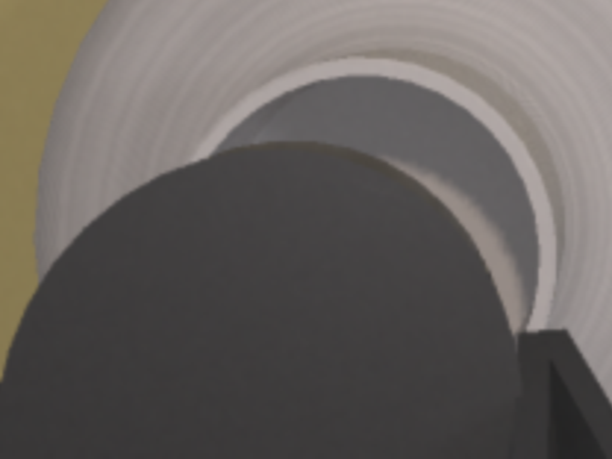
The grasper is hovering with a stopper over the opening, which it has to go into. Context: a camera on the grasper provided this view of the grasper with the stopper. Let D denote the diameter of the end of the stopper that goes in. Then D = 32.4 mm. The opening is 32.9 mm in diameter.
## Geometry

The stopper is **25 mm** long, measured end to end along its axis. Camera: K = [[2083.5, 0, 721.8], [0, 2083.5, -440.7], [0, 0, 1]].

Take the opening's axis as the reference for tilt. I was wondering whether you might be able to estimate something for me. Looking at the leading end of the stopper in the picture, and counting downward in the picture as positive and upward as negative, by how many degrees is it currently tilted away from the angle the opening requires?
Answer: -3°
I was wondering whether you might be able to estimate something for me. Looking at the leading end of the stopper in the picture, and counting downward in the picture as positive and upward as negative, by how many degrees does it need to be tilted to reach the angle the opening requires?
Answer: +3°
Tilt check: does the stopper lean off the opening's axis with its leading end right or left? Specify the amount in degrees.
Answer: Left, 3 deg
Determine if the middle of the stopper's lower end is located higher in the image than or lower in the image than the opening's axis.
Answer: Lower
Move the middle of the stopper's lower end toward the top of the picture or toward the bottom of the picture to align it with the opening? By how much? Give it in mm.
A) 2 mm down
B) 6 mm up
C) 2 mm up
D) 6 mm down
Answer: C
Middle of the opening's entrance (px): [356, 263]
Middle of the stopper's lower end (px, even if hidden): [299, 333]
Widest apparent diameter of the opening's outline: 386 px
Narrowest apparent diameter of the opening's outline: 363 px
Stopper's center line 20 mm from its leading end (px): [270, 397]
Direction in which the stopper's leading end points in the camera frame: [-0.10, 0.15, 0.98]
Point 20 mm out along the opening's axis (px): [324, 296]
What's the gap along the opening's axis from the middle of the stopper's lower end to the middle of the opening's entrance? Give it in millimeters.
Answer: Hard to tell from nearly end-on: about 13 to 34 mm. A side view would settle it.
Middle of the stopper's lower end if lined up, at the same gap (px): [315, 305]
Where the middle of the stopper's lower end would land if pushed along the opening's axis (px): [342, 287]
